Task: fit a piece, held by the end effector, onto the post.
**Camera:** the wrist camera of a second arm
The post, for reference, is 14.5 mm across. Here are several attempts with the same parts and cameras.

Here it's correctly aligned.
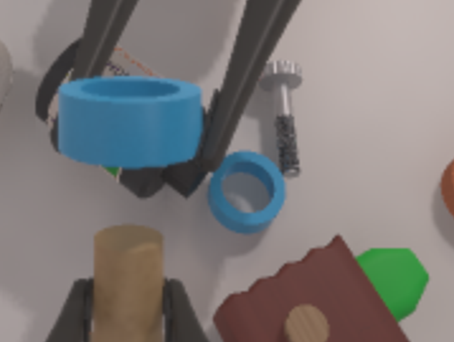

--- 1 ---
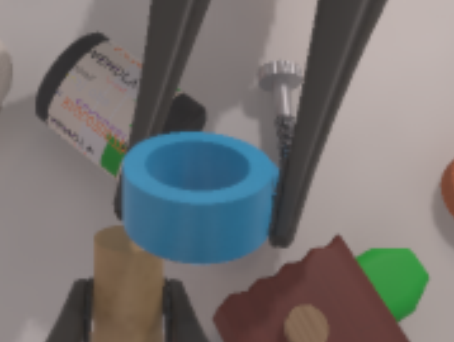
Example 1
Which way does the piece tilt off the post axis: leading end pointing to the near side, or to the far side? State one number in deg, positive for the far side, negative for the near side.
+11

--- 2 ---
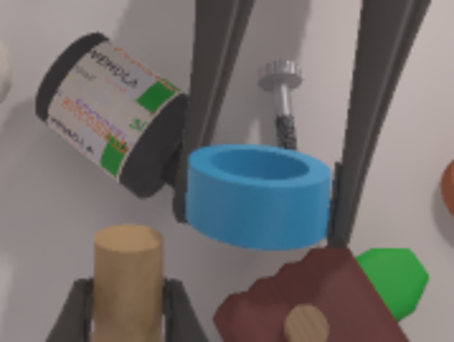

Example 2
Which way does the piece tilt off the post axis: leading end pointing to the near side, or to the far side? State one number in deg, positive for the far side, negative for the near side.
+1

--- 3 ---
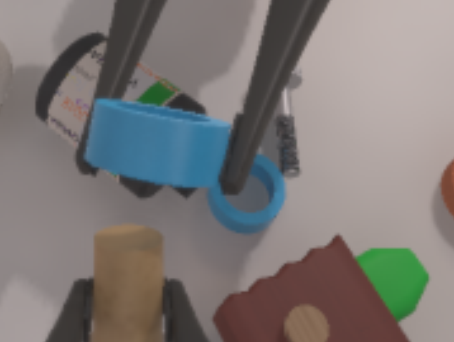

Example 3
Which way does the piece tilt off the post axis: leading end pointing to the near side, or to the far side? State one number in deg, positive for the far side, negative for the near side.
-7

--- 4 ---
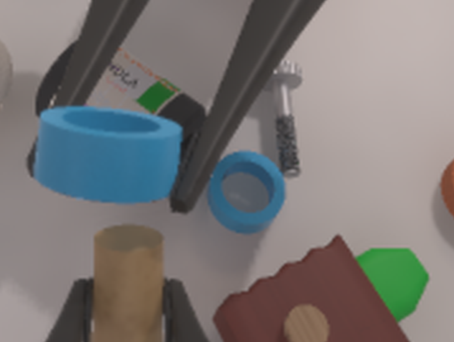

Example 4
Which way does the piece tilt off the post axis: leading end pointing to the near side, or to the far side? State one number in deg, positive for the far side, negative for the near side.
-2

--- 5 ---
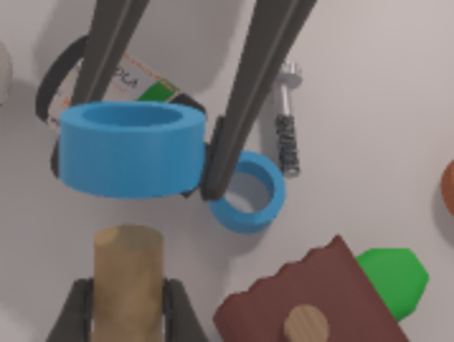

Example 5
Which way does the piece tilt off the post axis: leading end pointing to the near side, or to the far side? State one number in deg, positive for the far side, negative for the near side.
0

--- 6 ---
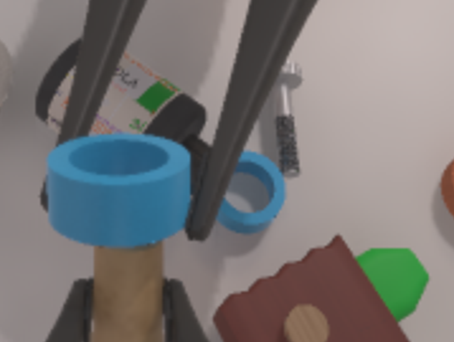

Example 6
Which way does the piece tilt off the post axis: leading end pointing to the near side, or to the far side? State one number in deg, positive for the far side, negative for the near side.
+5

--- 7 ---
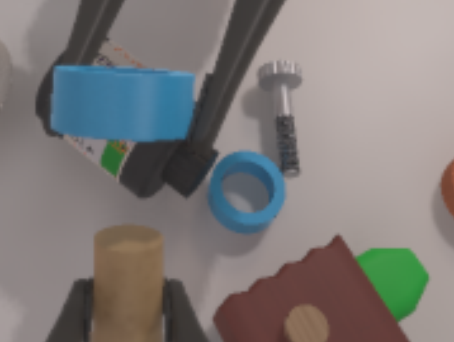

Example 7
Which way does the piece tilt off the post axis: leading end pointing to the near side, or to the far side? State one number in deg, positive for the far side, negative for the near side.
-6
